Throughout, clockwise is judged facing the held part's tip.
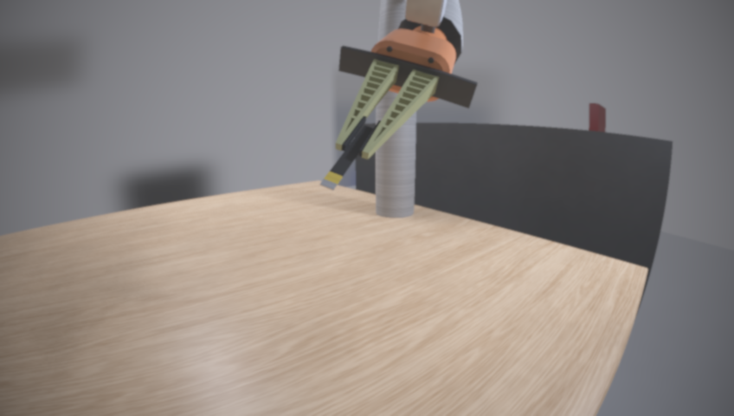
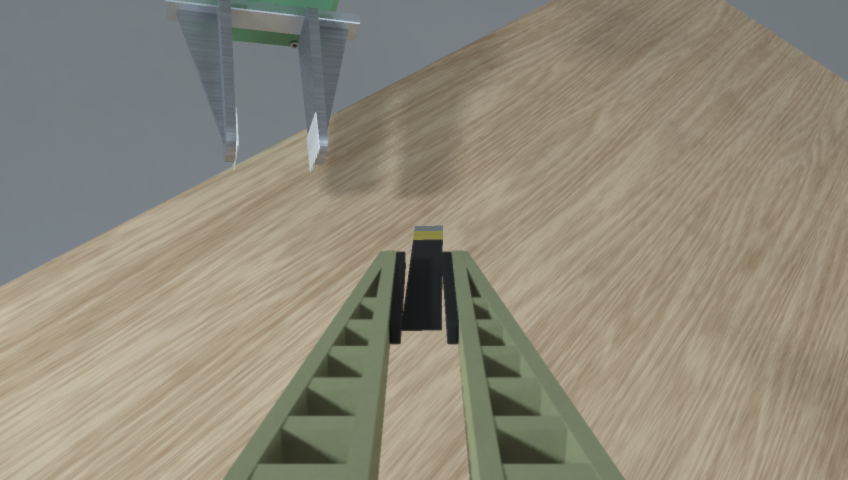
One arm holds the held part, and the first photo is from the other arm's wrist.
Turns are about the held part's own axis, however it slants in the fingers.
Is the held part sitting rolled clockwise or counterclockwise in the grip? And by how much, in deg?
1.8° clockwise
